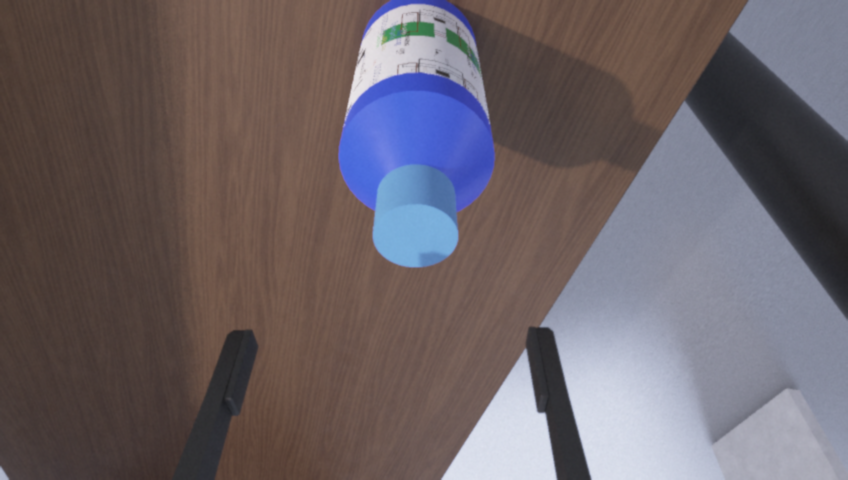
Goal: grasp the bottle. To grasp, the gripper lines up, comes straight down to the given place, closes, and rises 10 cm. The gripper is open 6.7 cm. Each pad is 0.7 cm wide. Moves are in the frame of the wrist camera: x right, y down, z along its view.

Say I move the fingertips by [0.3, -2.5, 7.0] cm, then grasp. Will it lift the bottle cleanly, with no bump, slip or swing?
No.

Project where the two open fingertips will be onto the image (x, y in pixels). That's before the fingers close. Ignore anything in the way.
[322, 236] and [499, 234]
